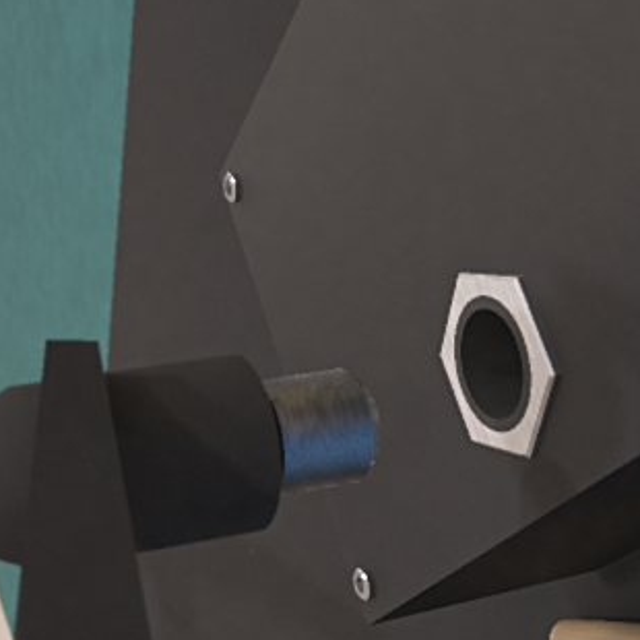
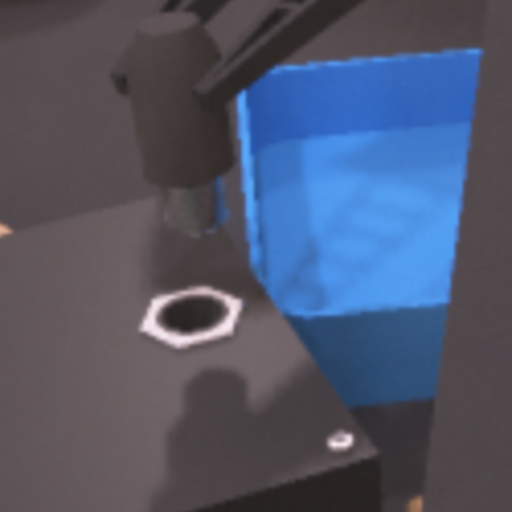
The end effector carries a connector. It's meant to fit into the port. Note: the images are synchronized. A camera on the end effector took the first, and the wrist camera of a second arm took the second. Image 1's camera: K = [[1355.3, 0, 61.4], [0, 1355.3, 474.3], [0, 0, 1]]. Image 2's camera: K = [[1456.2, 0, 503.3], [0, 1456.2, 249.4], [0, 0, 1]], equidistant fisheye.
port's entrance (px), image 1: [491, 364]
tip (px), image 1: [361, 423]
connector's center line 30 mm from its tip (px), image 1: [101, 466]
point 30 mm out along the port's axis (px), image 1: [249, 412]
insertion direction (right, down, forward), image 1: [0.96, -0.20, 0.21]
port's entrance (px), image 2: [192, 314]
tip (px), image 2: [198, 226]
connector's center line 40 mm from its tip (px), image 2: [170, 48]
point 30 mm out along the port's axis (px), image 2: [175, 190]
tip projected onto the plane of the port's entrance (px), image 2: [208, 302]
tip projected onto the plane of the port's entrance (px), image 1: [515, 391]
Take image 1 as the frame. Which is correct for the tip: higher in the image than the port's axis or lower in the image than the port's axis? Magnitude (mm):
lower, 3.6 mm
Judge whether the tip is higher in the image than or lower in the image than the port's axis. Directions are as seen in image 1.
lower
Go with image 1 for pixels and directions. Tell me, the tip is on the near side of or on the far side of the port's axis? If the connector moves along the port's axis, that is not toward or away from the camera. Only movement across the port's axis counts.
near side
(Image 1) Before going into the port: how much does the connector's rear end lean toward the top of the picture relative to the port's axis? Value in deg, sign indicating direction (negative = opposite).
+2
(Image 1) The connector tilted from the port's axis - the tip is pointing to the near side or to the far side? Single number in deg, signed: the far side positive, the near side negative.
+2
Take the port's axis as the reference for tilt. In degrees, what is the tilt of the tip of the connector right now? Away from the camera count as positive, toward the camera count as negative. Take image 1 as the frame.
+2°
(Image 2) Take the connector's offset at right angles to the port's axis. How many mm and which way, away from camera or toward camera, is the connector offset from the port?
3.6 mm away from the camera.
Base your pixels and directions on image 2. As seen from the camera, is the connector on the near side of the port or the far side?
far
